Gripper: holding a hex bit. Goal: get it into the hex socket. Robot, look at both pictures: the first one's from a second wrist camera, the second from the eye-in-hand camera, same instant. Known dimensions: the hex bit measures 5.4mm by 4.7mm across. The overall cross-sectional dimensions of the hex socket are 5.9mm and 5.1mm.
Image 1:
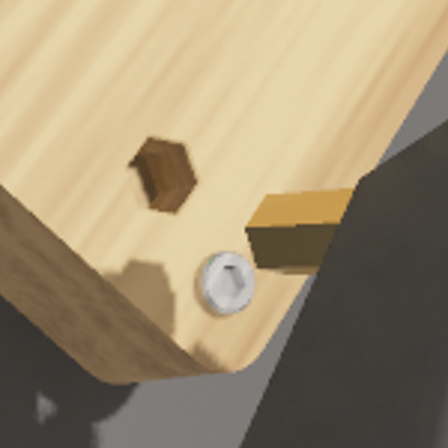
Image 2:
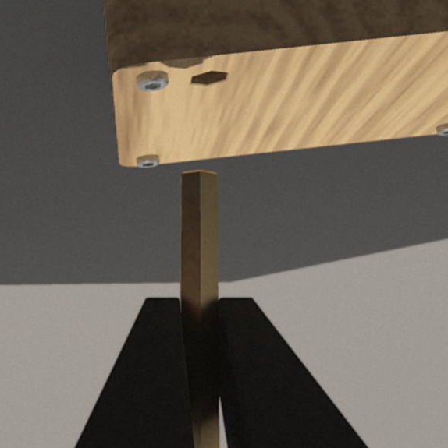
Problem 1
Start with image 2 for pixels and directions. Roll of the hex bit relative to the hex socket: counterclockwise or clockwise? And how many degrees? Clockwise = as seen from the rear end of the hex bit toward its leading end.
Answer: 0 degrees
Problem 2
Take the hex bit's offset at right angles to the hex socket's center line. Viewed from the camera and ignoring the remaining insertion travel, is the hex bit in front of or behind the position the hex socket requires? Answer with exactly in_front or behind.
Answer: in_front
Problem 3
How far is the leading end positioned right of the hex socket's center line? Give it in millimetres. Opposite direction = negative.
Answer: -3.3
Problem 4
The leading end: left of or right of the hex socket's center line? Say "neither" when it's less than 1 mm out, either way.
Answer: left
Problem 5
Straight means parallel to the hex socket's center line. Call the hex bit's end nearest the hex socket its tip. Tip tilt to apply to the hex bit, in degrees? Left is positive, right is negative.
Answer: +7°
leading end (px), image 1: (274, 235)
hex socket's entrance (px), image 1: (163, 175)
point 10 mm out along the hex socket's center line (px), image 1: (231, 154)
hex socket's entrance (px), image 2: (209, 78)
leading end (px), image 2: (198, 173)
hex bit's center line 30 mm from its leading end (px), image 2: (199, 412)
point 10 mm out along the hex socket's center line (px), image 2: (219, 145)
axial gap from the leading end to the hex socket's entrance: 14.8 mm
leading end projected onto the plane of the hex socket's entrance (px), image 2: (184, 70)
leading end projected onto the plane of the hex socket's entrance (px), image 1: (168, 258)
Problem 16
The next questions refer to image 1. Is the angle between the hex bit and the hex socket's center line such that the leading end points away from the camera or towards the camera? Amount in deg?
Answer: towards, 5 degrees
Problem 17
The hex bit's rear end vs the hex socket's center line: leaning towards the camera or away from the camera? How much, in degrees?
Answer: away, 5 degrees
